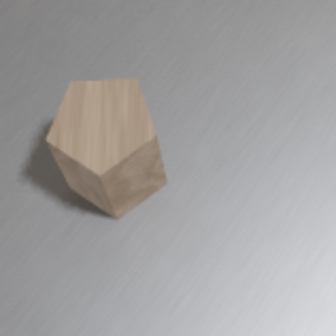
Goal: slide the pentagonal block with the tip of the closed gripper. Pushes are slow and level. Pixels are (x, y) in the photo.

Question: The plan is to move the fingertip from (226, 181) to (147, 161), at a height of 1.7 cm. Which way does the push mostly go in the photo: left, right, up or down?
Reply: left

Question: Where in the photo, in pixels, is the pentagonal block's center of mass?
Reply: (111, 147)

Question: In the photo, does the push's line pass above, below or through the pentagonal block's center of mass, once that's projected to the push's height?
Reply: Through it

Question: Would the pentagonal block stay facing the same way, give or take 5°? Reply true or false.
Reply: true
